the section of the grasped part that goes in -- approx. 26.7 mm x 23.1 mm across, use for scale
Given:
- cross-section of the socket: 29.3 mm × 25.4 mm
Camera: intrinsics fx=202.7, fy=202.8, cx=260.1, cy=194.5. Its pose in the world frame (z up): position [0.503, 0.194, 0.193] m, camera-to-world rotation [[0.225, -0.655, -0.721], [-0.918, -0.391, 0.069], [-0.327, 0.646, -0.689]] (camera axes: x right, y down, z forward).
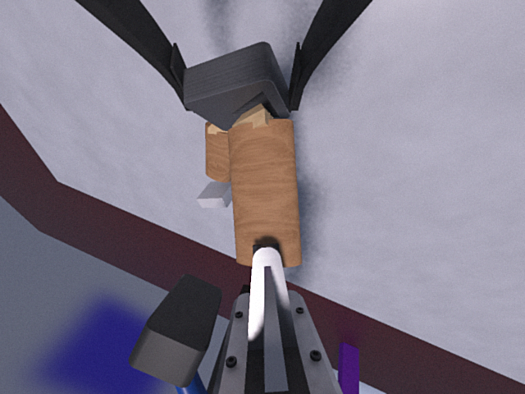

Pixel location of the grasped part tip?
(257, 110)
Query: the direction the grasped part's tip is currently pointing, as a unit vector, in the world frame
[0.65, 0.45, -0.61]
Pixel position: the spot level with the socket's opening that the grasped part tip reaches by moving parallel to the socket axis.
(257, 109)
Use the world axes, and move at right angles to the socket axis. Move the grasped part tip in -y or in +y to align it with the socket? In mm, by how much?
+y, 0.5 mm
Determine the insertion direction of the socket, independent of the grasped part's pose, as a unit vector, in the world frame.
[0.60, 0.45, -0.66]
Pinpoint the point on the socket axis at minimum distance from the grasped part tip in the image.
(256, 110)
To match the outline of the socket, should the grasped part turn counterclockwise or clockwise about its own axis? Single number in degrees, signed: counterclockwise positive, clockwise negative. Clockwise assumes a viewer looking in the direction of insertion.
0.0
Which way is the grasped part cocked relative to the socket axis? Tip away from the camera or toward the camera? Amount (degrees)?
Toward, 4.0°
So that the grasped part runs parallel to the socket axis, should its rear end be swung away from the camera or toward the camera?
Toward
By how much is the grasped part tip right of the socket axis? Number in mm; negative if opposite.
0.6
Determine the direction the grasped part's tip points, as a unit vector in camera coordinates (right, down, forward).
[-0.07, -1.00, -0.01]
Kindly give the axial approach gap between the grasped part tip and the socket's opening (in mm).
0.5 mm
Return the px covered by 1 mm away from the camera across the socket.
0.9
